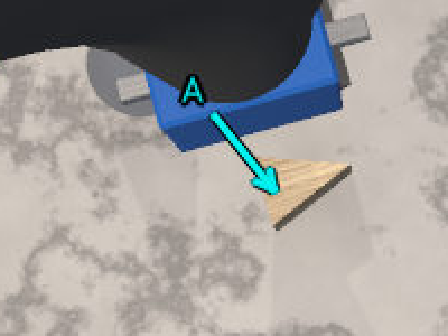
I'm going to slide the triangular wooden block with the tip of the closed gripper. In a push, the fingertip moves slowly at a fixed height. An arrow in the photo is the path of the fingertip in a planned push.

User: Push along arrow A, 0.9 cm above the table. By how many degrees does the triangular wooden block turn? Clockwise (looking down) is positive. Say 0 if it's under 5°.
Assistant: -42
